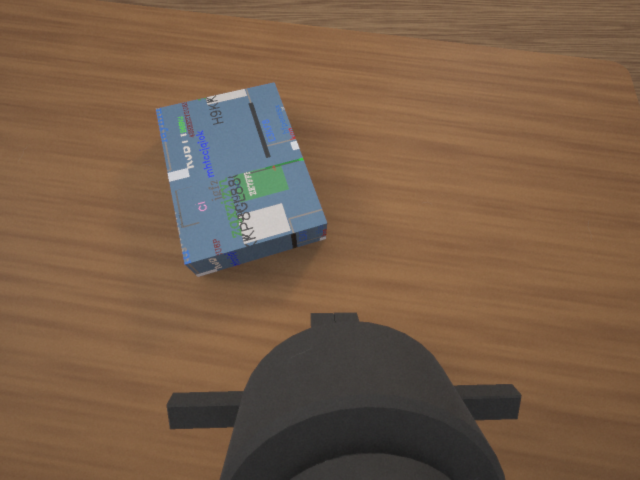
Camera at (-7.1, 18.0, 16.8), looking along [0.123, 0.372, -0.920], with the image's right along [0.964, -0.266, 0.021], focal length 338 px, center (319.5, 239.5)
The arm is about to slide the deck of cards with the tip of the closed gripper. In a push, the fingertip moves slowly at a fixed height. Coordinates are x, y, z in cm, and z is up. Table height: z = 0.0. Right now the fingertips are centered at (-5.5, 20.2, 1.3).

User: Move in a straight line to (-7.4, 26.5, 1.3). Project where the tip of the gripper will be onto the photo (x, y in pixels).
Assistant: (263, 211)

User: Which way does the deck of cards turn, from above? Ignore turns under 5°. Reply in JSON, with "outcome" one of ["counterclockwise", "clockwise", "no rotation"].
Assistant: {"outcome": "no rotation"}

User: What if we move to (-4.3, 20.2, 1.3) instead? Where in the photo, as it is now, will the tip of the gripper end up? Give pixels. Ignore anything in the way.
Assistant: (360, 314)

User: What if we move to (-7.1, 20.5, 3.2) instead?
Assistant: (297, 315)

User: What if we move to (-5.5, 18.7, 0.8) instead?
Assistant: (342, 355)

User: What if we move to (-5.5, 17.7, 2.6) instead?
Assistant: (354, 380)

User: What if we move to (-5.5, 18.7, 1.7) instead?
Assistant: (343, 354)

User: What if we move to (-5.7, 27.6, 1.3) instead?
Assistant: (292, 187)
